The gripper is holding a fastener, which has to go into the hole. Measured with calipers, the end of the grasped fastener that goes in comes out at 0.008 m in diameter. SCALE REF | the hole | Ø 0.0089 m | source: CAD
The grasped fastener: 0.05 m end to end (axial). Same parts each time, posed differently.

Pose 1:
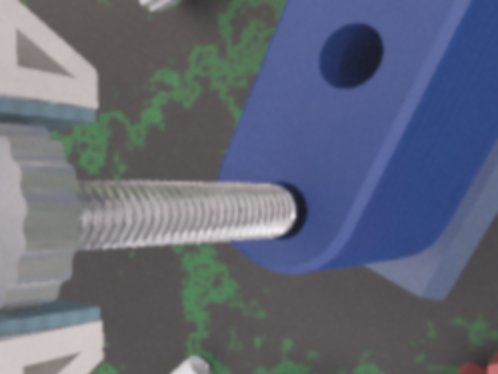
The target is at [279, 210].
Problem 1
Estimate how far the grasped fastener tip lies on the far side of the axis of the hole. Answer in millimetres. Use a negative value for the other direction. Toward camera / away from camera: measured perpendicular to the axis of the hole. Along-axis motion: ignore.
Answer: 0
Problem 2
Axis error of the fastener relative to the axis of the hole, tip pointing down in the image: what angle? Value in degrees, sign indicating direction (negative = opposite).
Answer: 0
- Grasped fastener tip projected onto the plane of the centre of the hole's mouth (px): [279, 210]

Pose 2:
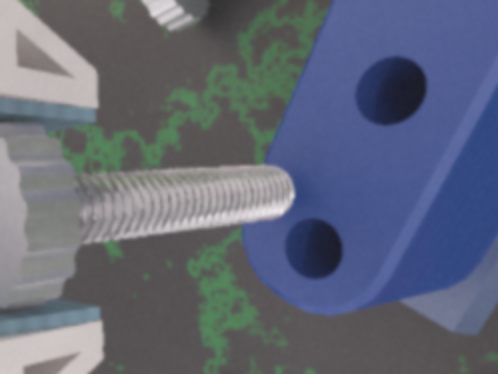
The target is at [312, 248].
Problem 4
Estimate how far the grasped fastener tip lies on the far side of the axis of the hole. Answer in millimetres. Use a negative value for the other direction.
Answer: 5
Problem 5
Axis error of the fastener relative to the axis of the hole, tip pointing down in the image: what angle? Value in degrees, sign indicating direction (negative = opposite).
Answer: -3
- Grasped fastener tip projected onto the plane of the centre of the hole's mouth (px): [280, 192]

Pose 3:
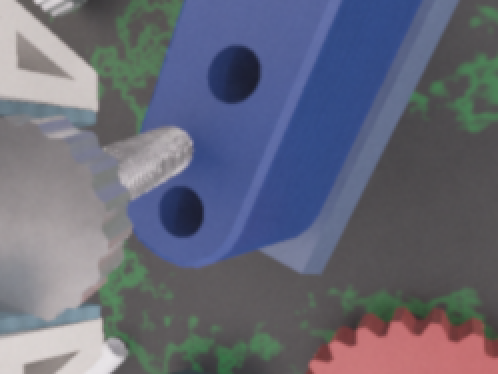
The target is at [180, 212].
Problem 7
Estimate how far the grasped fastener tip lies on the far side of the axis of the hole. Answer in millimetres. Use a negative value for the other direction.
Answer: 0
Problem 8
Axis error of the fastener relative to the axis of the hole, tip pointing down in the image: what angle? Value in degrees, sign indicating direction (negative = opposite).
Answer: -9
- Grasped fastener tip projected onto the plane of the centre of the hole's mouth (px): [174, 149]

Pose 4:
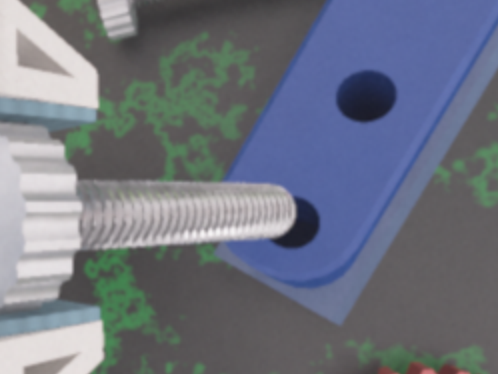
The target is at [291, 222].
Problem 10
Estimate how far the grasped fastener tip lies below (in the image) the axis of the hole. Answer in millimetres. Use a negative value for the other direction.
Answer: 0
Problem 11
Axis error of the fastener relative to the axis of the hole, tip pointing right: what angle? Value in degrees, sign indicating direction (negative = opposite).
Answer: 28
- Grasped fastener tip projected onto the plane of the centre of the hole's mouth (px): [279, 222]

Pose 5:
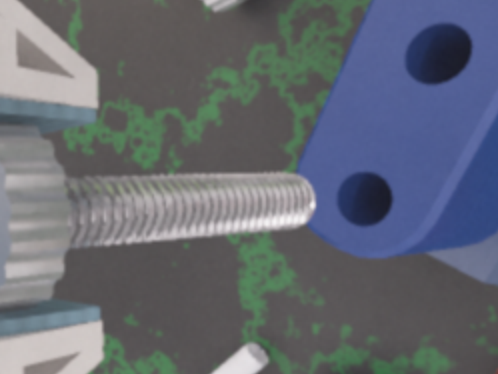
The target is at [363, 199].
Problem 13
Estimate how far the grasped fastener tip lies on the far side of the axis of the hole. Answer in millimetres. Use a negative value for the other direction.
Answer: 1
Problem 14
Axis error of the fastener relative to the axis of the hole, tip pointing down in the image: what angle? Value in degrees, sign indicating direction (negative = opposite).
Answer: -2
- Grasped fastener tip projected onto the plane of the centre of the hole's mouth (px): [354, 200]

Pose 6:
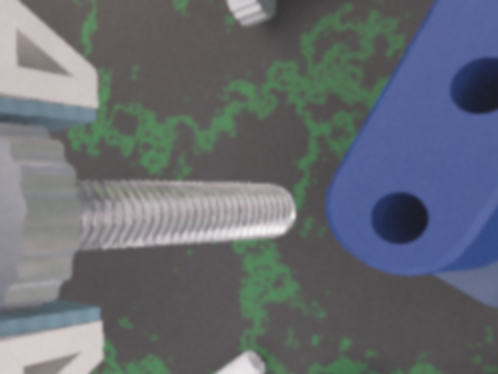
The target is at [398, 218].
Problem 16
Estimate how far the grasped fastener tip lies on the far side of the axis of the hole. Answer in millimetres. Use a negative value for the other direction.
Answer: 9
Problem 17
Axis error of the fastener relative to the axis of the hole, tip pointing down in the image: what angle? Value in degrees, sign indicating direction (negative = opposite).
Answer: -4
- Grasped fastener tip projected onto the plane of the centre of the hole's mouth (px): [344, 217]

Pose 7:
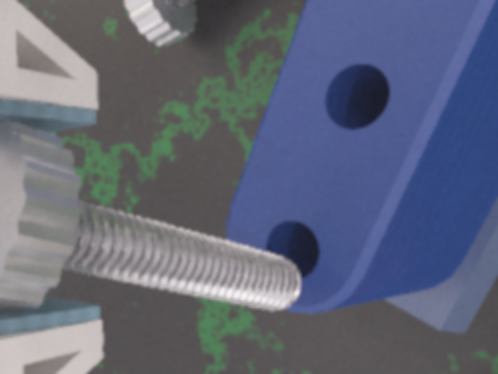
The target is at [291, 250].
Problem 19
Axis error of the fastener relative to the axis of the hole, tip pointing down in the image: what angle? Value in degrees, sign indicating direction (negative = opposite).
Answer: 13
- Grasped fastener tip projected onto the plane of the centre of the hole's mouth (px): [293, 281]

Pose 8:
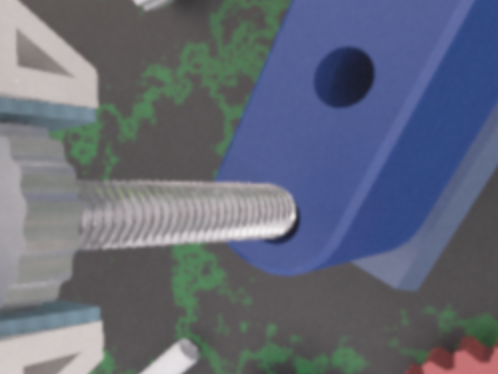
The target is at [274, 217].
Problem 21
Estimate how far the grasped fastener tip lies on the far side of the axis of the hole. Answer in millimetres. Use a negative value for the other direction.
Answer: -4
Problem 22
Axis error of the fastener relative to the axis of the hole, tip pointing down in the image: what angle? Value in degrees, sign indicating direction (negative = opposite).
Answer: 3
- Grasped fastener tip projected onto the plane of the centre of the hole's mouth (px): [297, 208]
